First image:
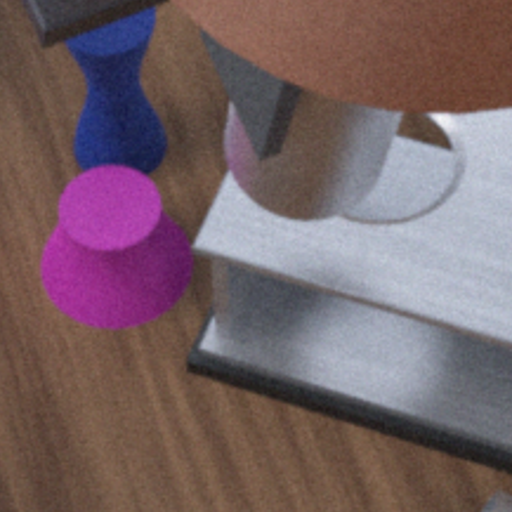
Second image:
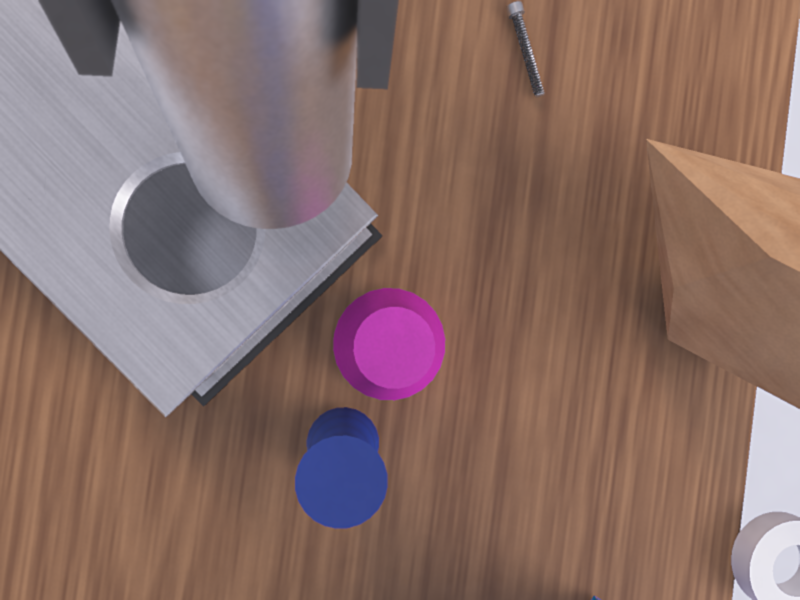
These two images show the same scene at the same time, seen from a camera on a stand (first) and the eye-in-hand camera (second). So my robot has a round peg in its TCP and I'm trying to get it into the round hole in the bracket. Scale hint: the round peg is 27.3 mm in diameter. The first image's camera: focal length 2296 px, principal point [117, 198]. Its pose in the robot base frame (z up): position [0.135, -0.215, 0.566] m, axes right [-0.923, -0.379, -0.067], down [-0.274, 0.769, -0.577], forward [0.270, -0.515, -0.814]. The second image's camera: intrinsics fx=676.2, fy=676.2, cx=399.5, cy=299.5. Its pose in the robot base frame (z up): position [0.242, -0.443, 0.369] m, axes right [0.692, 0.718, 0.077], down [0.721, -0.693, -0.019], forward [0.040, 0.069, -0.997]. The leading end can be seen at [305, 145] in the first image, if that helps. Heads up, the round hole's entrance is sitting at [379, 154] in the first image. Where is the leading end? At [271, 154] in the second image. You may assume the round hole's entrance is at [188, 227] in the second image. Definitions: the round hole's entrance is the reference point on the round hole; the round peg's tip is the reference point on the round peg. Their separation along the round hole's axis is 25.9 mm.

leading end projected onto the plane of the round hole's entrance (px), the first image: [305, 232]
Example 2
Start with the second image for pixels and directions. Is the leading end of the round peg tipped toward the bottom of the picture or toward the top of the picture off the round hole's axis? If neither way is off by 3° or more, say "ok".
down
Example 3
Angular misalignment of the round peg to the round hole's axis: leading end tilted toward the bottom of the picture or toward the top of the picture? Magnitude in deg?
15° down
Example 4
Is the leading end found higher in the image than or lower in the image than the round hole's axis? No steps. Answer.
higher
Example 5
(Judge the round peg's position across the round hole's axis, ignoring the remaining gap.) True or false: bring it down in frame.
True
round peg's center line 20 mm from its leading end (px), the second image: [258, 85]
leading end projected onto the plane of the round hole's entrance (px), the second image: [285, 183]
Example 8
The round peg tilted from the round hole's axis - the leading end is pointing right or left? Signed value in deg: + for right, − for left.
-1
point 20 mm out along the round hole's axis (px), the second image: [161, 213]
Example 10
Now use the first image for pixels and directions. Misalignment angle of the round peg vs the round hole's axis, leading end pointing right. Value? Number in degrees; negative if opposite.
-6
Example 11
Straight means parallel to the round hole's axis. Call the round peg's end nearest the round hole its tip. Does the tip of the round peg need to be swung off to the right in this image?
Yes.
